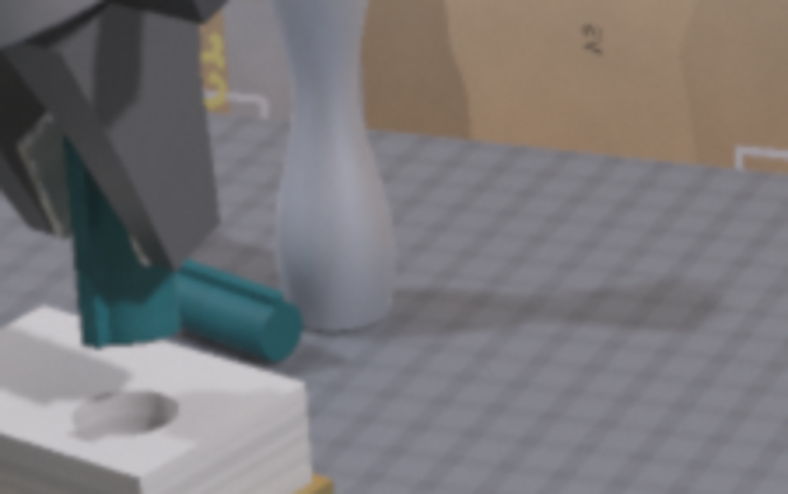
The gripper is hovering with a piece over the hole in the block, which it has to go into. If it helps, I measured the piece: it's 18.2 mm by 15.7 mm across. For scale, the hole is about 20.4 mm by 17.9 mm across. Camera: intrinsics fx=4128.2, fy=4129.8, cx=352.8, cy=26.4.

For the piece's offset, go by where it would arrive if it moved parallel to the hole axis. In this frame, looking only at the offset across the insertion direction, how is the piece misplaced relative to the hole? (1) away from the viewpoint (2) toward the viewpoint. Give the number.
1
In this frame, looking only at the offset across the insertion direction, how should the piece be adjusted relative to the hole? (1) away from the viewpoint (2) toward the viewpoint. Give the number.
2
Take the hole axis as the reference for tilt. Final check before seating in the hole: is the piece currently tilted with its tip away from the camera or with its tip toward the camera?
It is tilted with its tip 8° toward the camera.
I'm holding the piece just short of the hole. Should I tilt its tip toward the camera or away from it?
Away from the camera.
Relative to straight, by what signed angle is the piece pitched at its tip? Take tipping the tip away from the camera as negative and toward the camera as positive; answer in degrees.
+8°
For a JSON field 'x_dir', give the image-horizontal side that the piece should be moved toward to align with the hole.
left
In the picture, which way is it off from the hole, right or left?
right
